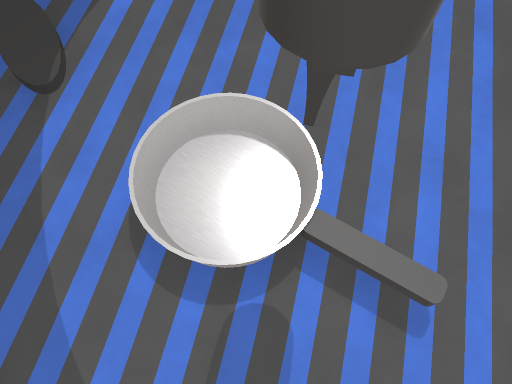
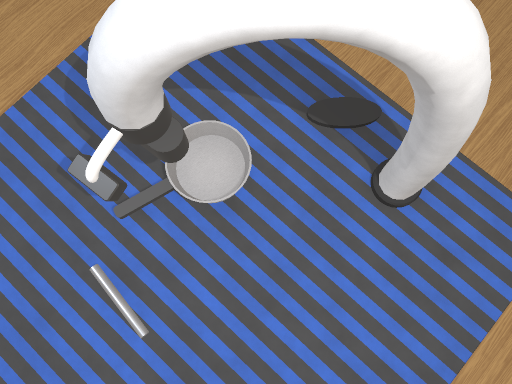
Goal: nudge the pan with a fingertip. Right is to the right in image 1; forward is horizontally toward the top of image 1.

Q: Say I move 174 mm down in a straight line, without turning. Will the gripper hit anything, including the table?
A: Yes.
